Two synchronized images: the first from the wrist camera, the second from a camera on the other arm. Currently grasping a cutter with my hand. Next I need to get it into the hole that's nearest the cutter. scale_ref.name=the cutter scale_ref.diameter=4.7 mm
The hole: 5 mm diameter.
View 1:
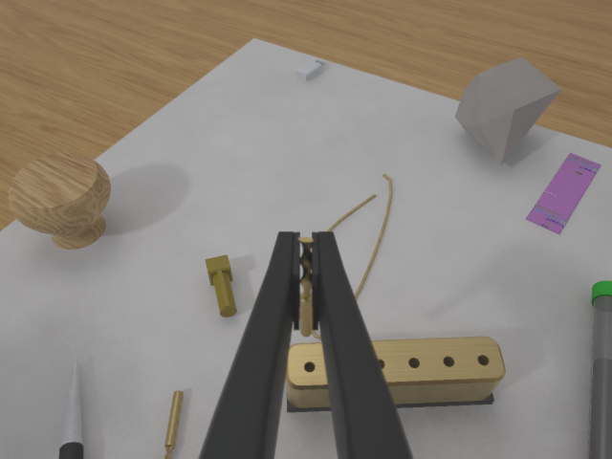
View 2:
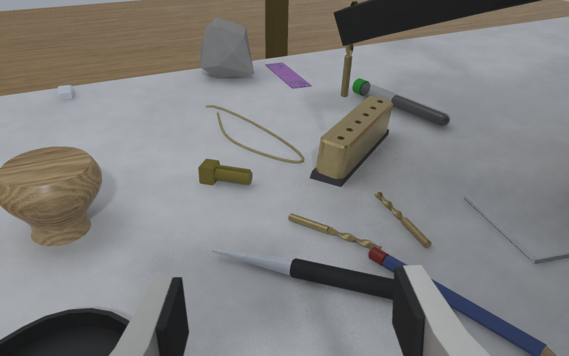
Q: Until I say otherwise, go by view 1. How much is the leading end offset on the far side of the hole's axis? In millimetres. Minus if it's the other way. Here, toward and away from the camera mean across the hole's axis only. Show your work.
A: View 1: leading end at (306, 332), hole at (309, 367)
View 2: leading end at (344, 96), hole at (340, 138)
Let g be the gap along the axis, d the offset away from view 1's camera, and s the offset to the right in view 1
s ≈ -1.5 mm
In view 1 it looks 13.3 mm out along the axis: 0.37 g + 0.93 d + 0.01 s = 13.3
In view 2 it looks 26.4 mm out along the axis: 0.89 g + 0.17 d + 0.42 s = 26.4
Solving: g = 29.9 mm, d = 2.4 mm
Answer: 2.4
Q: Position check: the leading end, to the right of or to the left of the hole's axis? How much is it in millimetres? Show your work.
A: Leading end at (306, 332), hole at (309, 367)
Gap along the axis ≈ 29.9 mm
Pushed straight in, it lands at (306, 362)
Its miss has a component of 3.4 px to the left
Scale that way ≈ 2.28 px/mm
Offset = 3.4 / 2.28 = 1.5 mm
Answer: left, 1.5 mm
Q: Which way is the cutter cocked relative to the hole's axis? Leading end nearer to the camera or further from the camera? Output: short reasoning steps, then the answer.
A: If it were straight, the cutter would be seen about 26° from end-on
It's seen about 29° from end-on
Its rear end leans 29 - 26 = 3° further from the camera, so its leading end points nearer to the camera
Answer: nearer
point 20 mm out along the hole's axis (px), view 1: (309, 348)
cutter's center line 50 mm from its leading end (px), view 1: (305, 255)
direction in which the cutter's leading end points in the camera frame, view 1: [0.00, 0.65, 0.76]
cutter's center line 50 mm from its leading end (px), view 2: (353, 15)
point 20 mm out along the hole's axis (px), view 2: (345, 110)
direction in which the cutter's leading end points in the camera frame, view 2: [-0.04, 0.86, 0.51]
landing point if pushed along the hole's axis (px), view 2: (336, 137)
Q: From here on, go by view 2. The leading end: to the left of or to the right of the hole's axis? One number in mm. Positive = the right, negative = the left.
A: -2.7
